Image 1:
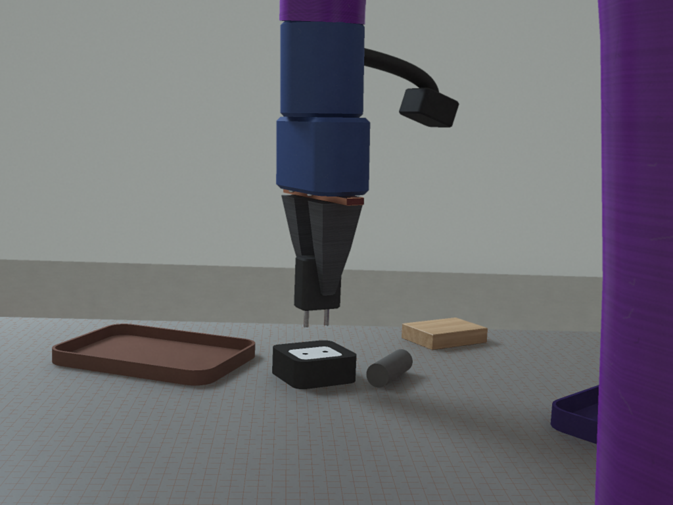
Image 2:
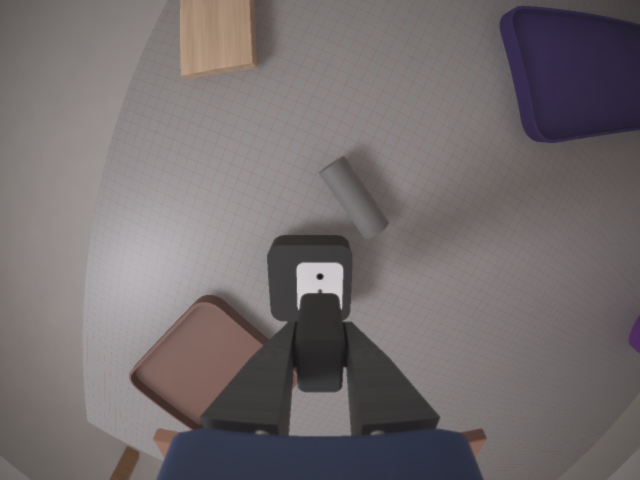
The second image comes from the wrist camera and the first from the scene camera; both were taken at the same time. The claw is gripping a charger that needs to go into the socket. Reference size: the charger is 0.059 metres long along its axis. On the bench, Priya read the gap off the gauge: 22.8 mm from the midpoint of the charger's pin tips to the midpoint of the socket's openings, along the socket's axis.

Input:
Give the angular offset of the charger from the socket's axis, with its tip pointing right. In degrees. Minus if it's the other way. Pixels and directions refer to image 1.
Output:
0.0
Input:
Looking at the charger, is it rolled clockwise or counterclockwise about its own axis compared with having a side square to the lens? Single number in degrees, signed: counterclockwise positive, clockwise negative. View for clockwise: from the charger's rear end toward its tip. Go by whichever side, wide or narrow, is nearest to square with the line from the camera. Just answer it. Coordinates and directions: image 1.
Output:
27.4
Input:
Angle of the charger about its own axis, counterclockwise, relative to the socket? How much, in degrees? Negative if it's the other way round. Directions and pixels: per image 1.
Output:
0.0
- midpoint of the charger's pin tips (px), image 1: (316, 326)
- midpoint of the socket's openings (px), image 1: (315, 352)
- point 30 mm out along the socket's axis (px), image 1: (316, 318)
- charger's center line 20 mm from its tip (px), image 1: (317, 303)
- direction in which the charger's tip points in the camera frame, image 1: [-0.04, 0.99, 0.15]
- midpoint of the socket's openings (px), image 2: (320, 289)
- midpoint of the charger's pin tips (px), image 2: (320, 305)
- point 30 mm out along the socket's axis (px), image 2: (320, 311)
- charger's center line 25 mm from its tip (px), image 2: (320, 327)
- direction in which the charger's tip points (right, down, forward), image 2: [0.00, -0.30, 0.95]
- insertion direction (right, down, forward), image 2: [0.00, -0.30, 0.95]
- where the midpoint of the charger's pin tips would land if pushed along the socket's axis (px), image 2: (320, 289)
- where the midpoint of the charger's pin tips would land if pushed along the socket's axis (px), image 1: (315, 352)
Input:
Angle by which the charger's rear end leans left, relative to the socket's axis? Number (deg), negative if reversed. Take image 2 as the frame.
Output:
0.0
